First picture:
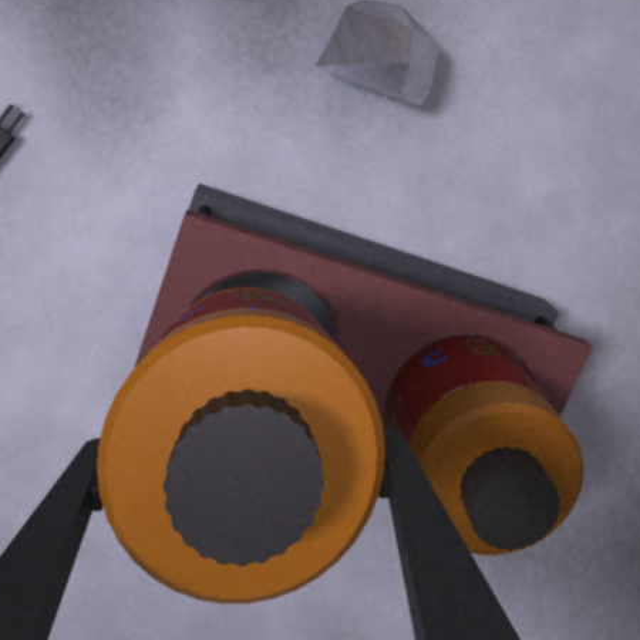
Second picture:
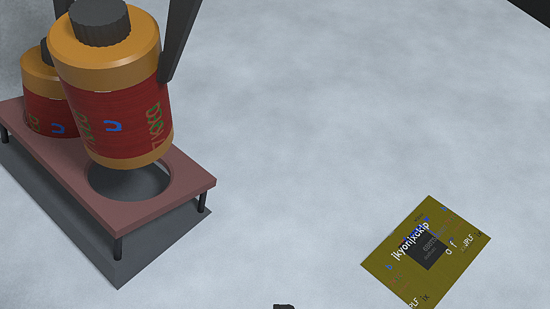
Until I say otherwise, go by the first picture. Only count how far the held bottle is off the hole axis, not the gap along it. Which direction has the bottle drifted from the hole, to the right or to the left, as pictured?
It has drifted to the left.

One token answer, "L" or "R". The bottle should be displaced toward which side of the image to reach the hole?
R

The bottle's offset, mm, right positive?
-4.2 mm

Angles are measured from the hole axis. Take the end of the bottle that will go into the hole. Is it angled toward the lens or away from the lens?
Away from the lens

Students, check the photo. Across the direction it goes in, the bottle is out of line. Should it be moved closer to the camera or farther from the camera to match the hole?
Farther

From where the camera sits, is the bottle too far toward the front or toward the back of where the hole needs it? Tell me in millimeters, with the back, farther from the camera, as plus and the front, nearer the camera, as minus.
-6.7 mm
